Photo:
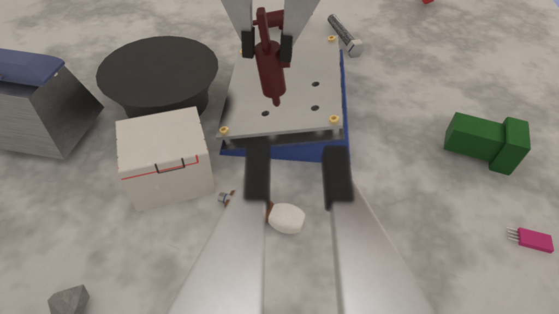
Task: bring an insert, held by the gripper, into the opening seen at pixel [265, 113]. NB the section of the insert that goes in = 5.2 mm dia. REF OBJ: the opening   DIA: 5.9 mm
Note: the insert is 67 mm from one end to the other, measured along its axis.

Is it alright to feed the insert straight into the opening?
Not yet. Tilt the insert's tail end 4 degrees left and 3 degrees away from the camera, pivoting on its tip. Shift the insert 9.3 mm left and 14.0 mm away from the camera. Then slide it straight in.
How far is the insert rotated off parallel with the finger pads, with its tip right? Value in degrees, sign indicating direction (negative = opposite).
9
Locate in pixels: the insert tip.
[276, 105]
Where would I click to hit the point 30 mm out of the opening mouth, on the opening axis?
[254, 79]
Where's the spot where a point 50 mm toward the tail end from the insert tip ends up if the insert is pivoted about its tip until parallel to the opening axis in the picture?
[258, 38]
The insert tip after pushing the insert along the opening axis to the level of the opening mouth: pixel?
[281, 122]
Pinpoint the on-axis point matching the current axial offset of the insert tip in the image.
[260, 96]
